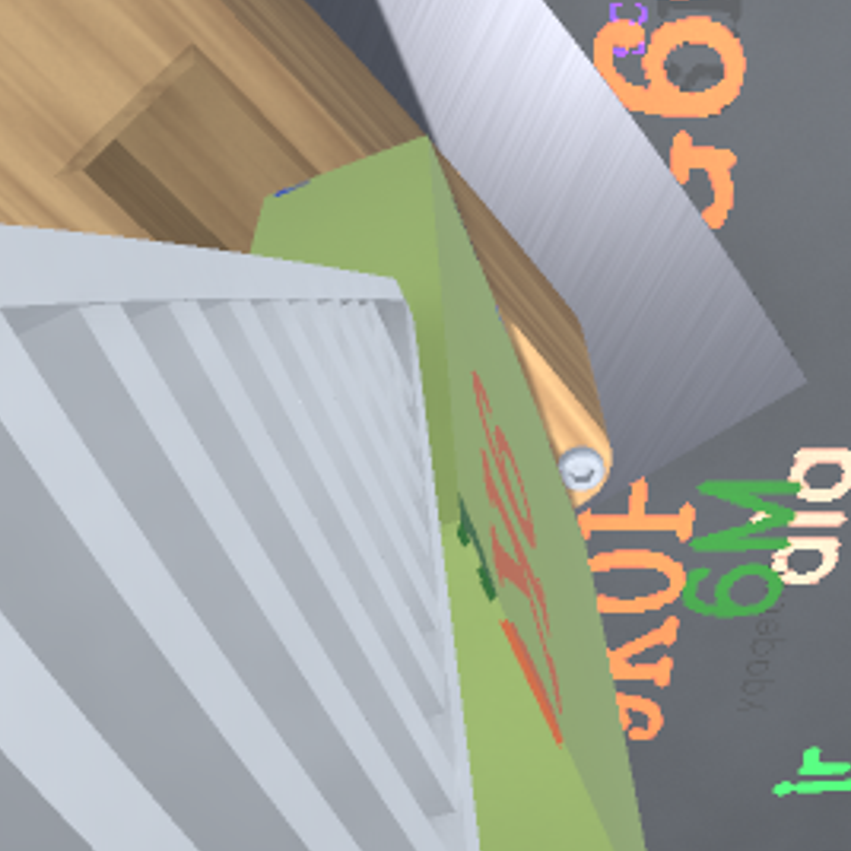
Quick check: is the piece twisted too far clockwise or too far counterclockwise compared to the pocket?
clockwise
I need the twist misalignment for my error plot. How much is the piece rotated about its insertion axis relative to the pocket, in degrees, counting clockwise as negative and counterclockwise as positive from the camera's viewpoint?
-18.1°
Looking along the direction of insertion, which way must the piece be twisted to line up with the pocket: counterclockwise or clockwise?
counterclockwise
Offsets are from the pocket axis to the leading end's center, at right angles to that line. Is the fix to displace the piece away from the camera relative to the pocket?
No
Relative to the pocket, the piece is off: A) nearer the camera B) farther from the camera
B
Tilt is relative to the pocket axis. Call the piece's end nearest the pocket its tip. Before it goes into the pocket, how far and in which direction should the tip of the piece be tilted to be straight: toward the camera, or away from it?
2.5° away from the camera
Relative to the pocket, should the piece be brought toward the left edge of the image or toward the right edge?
It should be brought toward the left edge.
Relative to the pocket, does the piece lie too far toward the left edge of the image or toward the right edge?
It lies too far toward the right edge.
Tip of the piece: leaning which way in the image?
Left
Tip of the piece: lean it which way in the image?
Right
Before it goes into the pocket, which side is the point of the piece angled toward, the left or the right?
It's angled toward the left.
